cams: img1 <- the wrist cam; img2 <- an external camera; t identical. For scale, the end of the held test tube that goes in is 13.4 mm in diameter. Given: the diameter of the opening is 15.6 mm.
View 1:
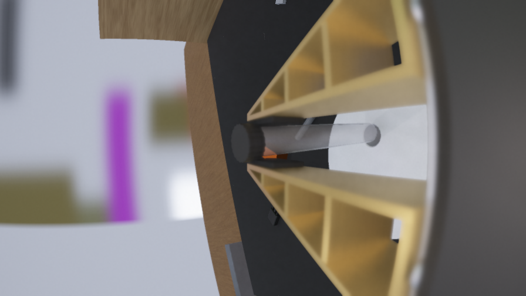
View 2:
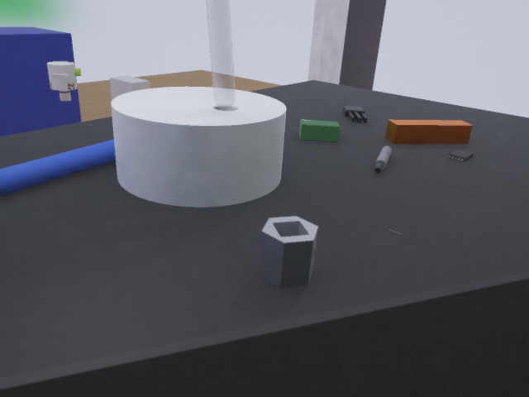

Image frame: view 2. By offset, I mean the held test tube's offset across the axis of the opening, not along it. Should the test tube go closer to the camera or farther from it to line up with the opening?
Farther
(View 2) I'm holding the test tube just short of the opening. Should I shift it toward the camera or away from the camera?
I should shift it away from the camera.
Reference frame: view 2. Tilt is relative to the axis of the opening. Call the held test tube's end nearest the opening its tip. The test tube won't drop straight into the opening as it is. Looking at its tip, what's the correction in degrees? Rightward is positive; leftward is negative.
-5°
